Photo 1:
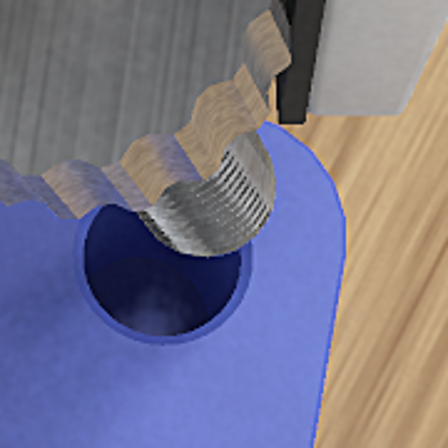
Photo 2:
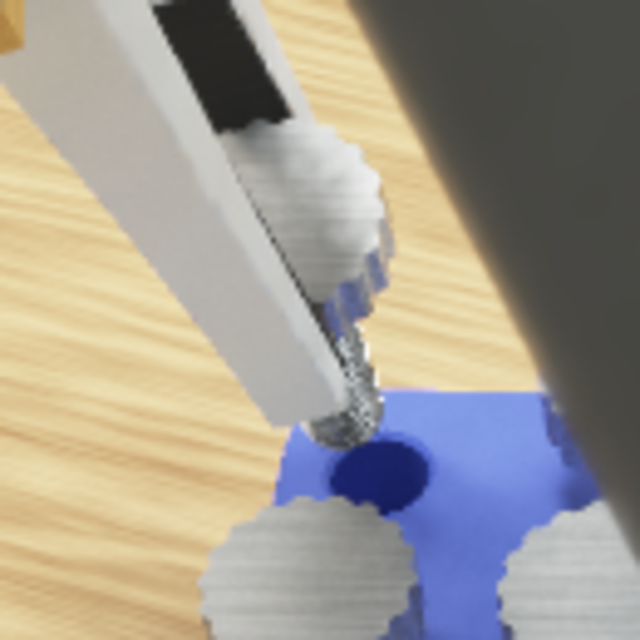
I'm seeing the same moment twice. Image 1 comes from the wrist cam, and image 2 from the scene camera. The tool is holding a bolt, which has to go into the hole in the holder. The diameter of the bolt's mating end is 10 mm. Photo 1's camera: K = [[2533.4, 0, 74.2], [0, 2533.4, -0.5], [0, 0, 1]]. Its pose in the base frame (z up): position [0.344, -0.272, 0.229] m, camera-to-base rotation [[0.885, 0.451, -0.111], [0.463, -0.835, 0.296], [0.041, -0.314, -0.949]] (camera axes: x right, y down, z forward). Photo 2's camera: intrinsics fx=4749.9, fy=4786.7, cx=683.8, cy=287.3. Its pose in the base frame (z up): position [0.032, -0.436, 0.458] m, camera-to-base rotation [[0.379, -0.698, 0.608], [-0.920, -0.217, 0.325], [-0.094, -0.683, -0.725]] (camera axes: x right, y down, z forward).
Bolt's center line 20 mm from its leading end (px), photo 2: [314, 333]
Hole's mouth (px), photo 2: [379, 473]
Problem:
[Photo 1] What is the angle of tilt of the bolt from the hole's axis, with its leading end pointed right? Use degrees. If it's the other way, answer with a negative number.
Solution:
15
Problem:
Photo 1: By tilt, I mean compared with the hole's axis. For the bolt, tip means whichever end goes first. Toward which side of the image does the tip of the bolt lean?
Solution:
Right
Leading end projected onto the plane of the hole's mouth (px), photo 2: [353, 459]
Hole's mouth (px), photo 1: [162, 255]
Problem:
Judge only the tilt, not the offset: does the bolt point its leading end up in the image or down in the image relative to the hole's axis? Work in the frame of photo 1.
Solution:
Down
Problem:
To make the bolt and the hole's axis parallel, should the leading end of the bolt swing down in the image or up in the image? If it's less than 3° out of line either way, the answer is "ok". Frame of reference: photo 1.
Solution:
ok
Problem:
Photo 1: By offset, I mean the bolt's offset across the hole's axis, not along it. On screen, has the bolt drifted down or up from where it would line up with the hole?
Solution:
Up
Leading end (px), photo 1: [209, 191]
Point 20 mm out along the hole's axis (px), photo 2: [354, 356]
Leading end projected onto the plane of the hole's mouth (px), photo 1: [199, 217]
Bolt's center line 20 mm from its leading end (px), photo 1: [153, 107]
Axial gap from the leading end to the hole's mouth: 8 mm
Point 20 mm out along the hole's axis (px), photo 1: [185, 188]
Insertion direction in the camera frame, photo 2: [0.09, 0.68, 0.72]
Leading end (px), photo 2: [343, 414]
